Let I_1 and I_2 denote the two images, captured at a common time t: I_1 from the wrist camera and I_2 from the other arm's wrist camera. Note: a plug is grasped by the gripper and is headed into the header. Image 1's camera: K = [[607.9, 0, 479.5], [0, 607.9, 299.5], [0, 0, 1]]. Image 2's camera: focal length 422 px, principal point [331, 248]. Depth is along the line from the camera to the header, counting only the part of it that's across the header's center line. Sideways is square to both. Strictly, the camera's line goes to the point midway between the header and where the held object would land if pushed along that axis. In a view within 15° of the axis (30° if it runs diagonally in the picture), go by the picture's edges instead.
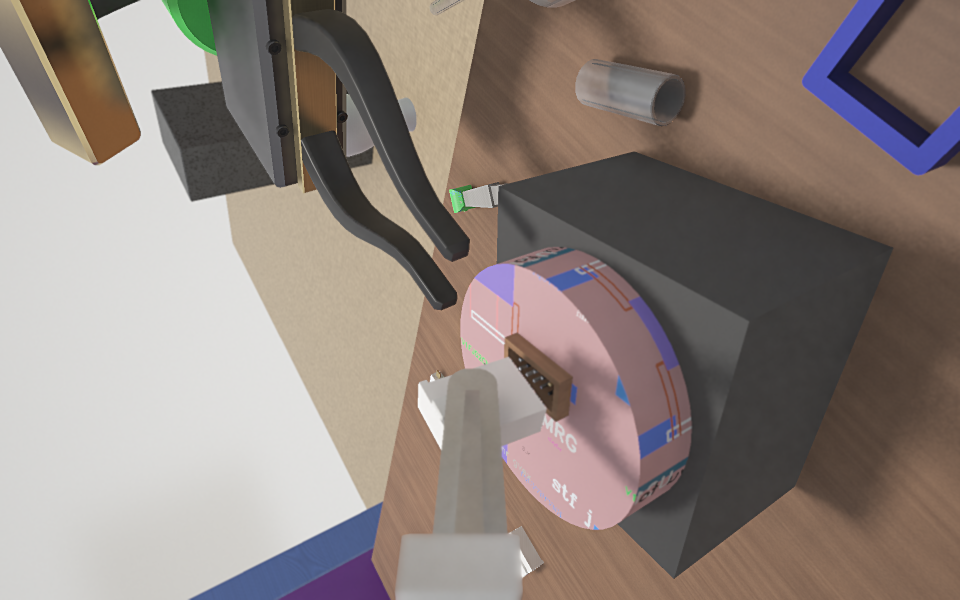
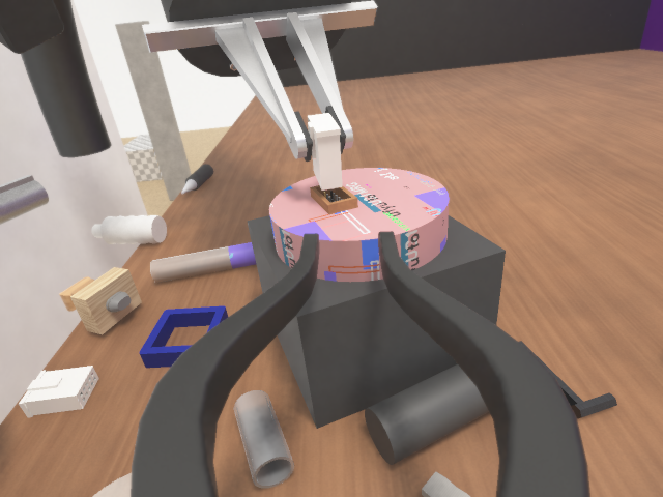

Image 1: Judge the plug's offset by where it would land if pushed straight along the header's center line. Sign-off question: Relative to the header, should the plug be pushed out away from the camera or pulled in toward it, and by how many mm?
Out away from the camera, 2.9 mm
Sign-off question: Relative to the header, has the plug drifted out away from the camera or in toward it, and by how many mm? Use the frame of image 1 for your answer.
In toward the camera, 2.9 mm
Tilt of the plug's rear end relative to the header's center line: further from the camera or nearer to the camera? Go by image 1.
Further
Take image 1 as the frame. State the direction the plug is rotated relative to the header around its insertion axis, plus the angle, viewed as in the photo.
clockwise, 9.7°
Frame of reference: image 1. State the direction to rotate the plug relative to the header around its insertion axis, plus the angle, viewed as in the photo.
counterclockwise, 9.7°
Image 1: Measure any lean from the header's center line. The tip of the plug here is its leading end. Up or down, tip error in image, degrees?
Down 5.0°
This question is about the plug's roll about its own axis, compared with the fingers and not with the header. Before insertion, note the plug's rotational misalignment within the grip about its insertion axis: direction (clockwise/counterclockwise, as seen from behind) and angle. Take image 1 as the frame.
Clockwise, 9.6°
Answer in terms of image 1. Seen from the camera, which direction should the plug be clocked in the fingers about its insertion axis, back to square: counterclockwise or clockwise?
counterclockwise
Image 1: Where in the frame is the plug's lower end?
[525, 393]
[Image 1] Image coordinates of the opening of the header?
[529, 378]
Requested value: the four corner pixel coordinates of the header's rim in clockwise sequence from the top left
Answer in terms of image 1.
[508, 346], [554, 384], [551, 412], [507, 373]
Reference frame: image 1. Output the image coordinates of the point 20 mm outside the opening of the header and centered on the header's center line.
[463, 408]
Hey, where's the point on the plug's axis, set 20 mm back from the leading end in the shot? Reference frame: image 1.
[451, 418]
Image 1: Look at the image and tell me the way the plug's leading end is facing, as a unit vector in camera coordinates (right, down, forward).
[0.88, -0.24, 0.40]
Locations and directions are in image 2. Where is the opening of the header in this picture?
[332, 192]
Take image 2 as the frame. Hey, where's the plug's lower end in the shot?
[327, 179]
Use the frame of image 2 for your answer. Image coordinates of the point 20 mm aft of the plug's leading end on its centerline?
[323, 133]
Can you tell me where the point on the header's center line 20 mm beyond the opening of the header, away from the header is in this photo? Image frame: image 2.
[327, 144]
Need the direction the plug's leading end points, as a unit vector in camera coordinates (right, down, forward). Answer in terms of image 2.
[0.07, 0.81, 0.58]
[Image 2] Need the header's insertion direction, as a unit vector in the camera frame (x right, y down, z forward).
[0.10, 0.86, 0.49]
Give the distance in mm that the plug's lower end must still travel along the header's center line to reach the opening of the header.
4.4 mm
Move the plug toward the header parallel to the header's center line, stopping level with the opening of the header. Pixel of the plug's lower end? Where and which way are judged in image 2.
[328, 189]
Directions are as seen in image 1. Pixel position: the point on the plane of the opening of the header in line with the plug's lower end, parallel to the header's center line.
[539, 386]
